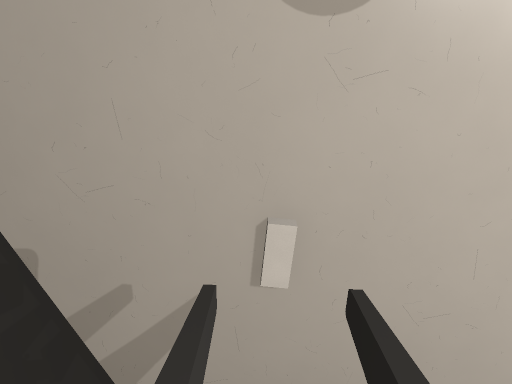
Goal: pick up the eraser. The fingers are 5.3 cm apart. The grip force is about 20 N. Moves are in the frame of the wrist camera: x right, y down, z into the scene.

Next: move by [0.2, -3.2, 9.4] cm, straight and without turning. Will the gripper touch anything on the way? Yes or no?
Yes

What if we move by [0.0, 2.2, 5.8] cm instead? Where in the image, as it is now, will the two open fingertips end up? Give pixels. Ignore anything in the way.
[229, 299] and [317, 302]

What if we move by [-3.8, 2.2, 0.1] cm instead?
[124, 349] and [252, 353]

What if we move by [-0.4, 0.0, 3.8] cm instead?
[218, 271] and [318, 274]

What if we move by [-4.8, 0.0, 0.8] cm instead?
[107, 290] and [229, 294]
